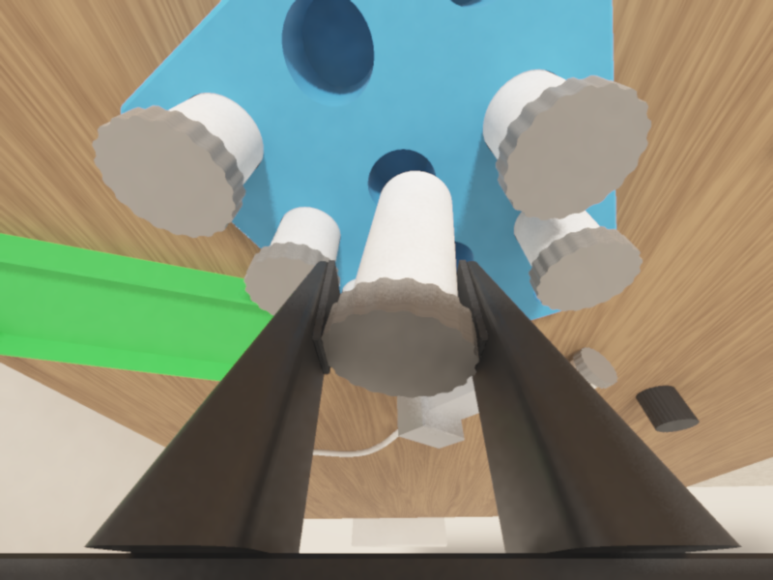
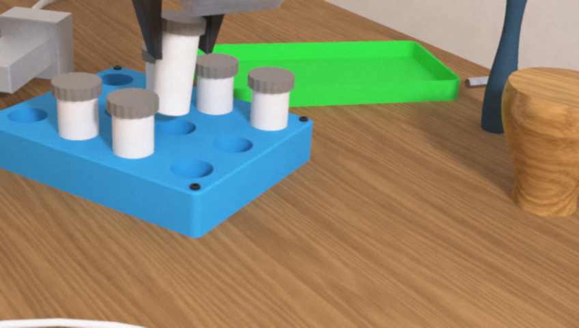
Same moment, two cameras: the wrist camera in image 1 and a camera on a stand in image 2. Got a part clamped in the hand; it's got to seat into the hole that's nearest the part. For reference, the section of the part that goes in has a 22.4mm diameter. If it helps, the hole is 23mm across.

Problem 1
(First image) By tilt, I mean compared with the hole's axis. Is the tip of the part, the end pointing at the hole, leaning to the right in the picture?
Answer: Yes
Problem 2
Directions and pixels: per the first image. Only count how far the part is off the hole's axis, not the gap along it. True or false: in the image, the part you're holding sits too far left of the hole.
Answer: False
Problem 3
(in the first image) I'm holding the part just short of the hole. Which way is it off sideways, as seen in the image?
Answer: Right.
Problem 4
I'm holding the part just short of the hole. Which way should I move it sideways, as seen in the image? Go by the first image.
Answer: Left.
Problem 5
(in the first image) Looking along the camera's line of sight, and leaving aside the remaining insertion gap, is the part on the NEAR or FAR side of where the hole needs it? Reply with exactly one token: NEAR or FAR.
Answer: FAR
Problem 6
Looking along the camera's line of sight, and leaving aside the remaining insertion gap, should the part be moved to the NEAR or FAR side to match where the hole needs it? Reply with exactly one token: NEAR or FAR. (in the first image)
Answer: NEAR
